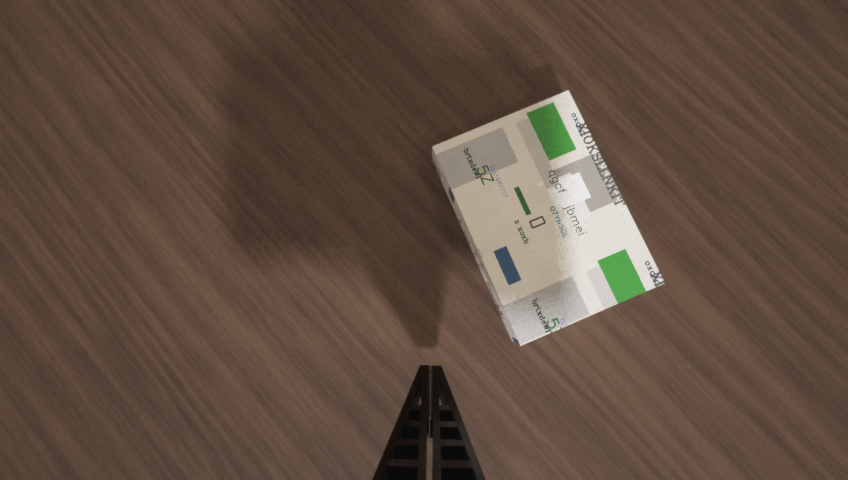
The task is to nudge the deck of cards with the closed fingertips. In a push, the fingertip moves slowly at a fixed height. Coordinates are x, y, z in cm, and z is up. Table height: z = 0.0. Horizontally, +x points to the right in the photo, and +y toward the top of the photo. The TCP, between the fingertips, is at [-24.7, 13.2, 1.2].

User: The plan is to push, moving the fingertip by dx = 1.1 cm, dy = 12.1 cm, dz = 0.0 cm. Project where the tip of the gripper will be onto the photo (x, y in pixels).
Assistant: [454, 99]

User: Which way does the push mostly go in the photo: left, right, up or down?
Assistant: up

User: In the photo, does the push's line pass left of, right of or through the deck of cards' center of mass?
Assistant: Left of it

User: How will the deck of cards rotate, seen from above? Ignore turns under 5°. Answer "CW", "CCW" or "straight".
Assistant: CW
